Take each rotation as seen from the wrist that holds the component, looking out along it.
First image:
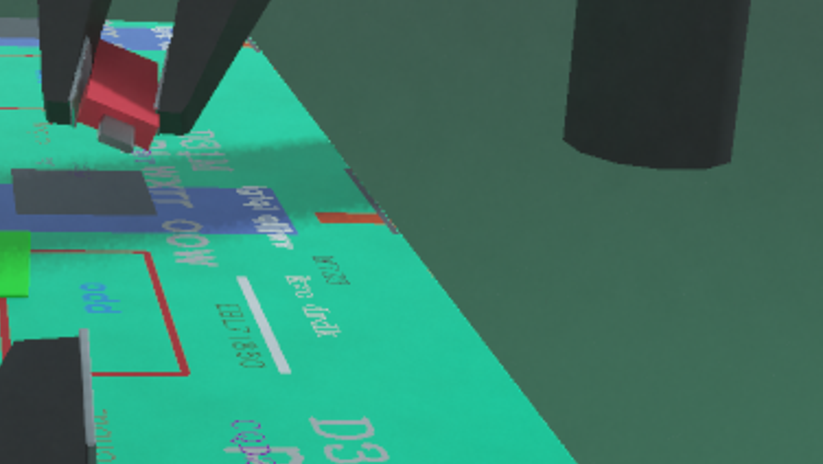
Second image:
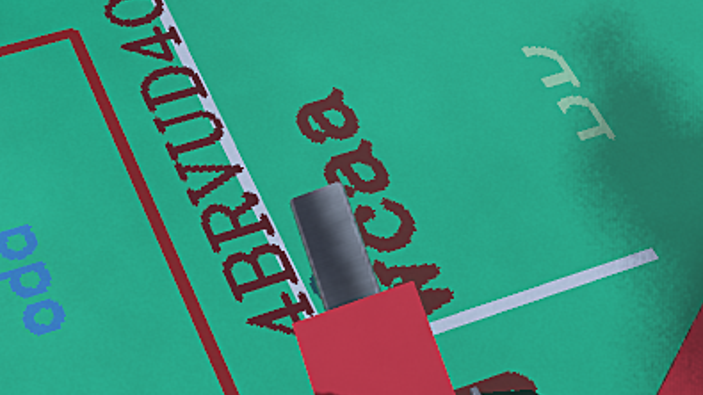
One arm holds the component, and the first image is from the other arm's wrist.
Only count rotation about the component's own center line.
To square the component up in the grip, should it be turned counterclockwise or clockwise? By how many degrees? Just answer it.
19.4° clockwise
